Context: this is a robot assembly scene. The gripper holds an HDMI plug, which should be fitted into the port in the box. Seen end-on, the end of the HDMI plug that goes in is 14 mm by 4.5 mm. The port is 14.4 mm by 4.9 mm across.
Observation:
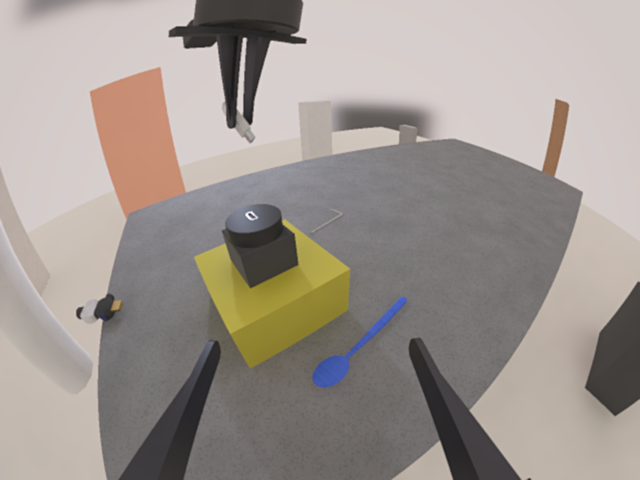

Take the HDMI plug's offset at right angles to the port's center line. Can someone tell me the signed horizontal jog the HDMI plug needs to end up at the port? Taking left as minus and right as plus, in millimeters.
-12.7 mm
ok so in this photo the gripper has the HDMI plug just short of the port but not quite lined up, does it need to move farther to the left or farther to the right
farther to the left
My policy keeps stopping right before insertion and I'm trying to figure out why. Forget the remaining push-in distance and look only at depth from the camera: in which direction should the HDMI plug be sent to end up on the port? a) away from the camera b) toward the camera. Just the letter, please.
b
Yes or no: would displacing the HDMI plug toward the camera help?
Yes
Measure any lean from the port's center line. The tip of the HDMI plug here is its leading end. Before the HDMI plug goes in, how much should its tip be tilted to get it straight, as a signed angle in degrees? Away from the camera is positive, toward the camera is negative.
+22°
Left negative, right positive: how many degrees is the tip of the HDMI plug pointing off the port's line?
27°
